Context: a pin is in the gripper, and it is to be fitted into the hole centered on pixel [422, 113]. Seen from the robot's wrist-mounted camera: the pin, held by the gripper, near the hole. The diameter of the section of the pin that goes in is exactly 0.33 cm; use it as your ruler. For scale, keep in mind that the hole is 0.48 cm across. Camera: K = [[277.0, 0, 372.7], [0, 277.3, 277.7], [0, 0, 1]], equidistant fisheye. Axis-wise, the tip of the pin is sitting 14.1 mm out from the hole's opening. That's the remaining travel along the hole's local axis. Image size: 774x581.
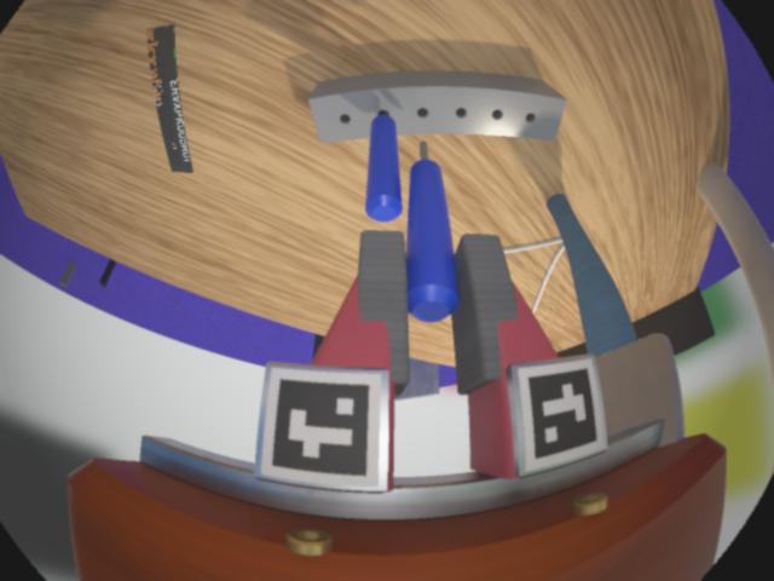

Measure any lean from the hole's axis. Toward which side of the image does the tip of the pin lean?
Right
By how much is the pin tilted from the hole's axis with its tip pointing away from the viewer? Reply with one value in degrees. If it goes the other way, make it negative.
11
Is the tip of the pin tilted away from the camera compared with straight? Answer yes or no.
yes
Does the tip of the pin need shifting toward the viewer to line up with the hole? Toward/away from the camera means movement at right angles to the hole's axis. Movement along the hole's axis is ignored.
Yes
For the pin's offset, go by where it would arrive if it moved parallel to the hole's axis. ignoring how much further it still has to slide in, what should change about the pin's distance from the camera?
make it closer
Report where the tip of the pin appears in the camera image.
(423,140)
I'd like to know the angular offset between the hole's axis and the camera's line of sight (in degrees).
25
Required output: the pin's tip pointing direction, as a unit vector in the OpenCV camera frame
[0.12, -0.74, 0.66]
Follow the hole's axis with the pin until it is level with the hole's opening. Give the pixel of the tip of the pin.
(419,126)
